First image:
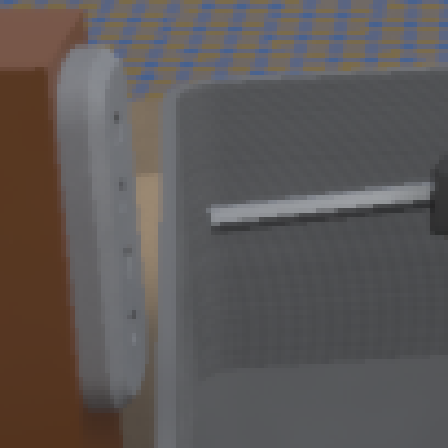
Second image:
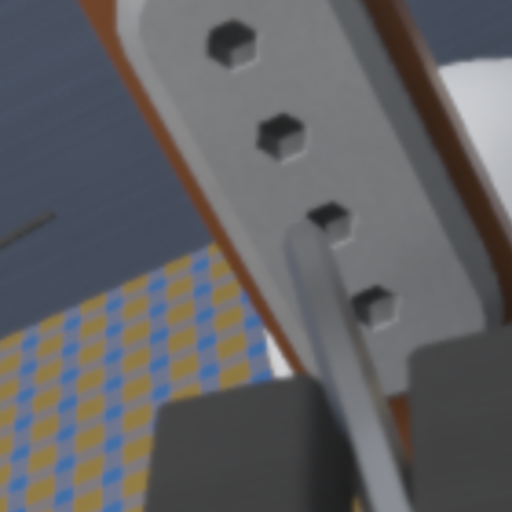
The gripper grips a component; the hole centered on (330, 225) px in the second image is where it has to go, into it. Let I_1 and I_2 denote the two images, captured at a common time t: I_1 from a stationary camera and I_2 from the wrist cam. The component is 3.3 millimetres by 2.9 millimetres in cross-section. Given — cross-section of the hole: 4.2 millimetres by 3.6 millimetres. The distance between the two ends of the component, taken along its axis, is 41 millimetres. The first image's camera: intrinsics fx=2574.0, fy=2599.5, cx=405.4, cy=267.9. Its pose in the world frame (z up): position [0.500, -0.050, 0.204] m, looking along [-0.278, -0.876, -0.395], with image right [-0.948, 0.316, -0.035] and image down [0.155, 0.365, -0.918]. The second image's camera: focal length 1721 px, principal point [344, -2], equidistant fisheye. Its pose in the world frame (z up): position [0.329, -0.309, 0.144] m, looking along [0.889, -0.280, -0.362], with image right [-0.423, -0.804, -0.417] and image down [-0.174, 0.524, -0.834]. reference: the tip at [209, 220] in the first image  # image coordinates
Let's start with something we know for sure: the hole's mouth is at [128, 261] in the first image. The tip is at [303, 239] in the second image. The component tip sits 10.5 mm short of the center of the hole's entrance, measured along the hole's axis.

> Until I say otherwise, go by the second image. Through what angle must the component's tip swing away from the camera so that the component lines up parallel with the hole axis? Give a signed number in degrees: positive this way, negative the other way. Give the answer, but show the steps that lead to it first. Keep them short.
If it were straight, the component would be seen about 30° from end-on
It's seen about 24° from end-on
Its rear end leans 30 - 24 = 6° nearer to the camera, so its tip points further from the camera
Answer: -6

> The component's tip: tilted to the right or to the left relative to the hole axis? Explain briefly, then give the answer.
Tip at [303, 239]
30 mm back along its center line: [371, 446]
If it were straight, that would be at [328, 500]
The difference has a component of 48.6 px to the right
At about 17.94 px/mm, that's 48.6 / 17.94 = 2.7 mm
Its rear end leans asin(2.7 / 30) = 5° that way, so its tip points to the left
Answer: left

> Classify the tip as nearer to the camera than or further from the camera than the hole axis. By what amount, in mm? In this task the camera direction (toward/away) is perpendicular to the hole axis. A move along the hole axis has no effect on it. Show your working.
The second image: tip at [303, 239], hole at [330, 225]
The first image: tip at [209, 220], hole at [128, 261]
Let g be the gap along the axis, d the offset away from the second image's camera, and s the offset to the right in the second image
s ≈ -2.1 mm
In the second image it looks 0.7 mm out along the axis: 0.49 g + 0.87 d + 0.01 s = 0.7
In the first image it looks 9.8 mm out along the axis: 0.98 g + 0.01 d + 0.2 s = 9.8
Solving: g = 10.5 mm, d = -5.1 mm
Answer: nearer, 5.1 mm

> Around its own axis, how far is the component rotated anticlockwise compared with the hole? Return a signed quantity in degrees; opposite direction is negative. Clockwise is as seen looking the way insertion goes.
-8

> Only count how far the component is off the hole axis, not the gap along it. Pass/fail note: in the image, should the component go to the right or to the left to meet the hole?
To the right

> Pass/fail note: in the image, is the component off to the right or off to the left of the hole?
Off to the left
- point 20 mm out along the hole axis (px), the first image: [290, 261]
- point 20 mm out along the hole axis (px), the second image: [348, 368]
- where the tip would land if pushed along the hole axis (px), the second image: [297, 171]
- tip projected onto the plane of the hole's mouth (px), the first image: [124, 220]
